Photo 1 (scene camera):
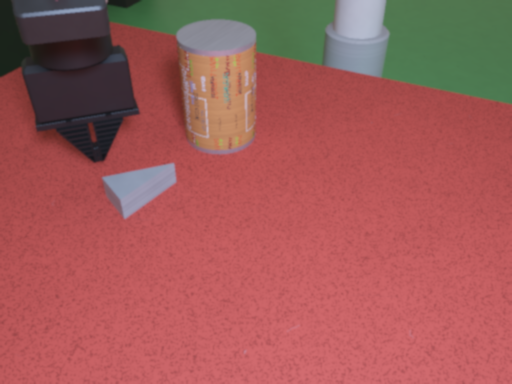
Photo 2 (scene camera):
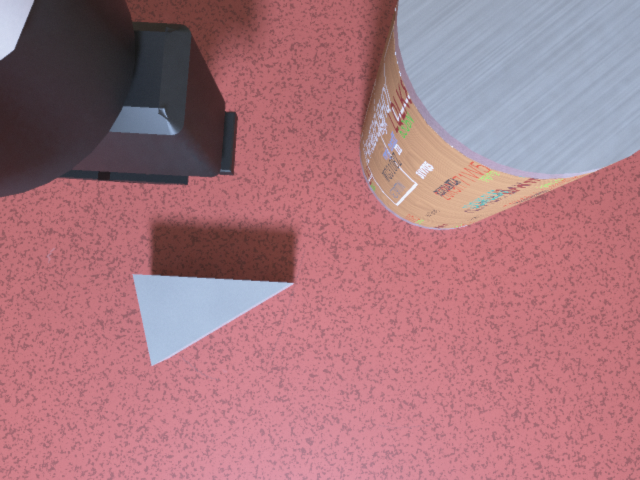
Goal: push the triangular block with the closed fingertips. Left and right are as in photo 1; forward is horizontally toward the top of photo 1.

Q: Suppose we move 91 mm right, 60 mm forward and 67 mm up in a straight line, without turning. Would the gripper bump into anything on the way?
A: Yes
